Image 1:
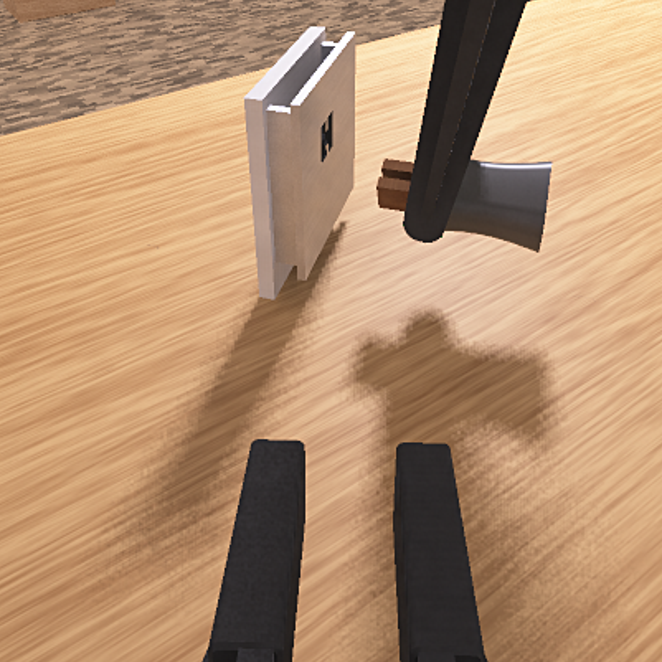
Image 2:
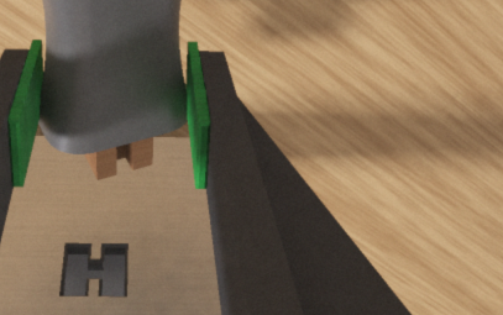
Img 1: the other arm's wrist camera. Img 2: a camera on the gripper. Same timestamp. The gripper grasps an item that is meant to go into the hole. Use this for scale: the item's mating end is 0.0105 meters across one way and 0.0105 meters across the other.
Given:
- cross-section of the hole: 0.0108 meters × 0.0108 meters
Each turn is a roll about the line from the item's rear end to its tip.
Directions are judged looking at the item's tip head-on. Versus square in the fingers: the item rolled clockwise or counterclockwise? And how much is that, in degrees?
clockwise, 22°
